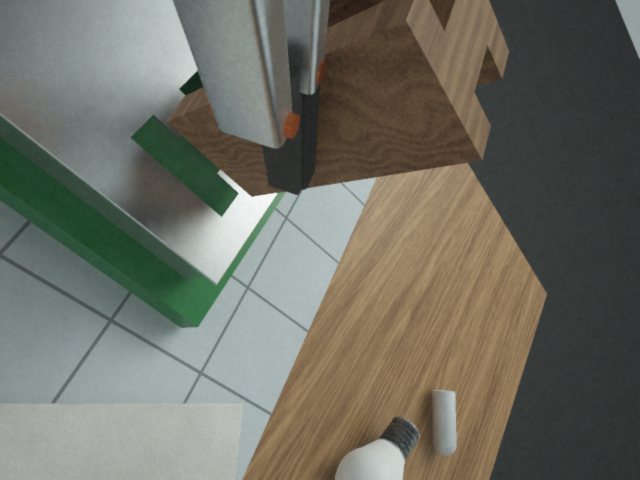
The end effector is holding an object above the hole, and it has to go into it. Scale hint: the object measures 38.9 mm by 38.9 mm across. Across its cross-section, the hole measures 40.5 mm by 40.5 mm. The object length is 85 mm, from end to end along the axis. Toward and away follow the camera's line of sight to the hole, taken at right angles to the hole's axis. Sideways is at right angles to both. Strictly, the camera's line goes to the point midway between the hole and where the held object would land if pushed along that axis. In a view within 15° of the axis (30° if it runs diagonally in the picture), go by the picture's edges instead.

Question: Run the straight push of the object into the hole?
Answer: No. Tilt the object's back end 11° toward the top of the picture, pivoting on its tip. Roll it 8° clockwise, as seen from its back end. Shift the object 5.3 mm nearer to the camera. Then guide it straight in.
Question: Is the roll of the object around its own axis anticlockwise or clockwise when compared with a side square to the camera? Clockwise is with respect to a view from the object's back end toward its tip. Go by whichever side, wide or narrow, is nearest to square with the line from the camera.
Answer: Anticlockwise
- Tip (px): (236, 120)
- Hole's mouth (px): (209, 142)
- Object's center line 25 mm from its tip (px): (285, 103)
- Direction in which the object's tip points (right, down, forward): [-0.74, 0.04, 0.67]
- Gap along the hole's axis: 14.5 mm
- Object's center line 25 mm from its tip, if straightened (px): (275, 90)
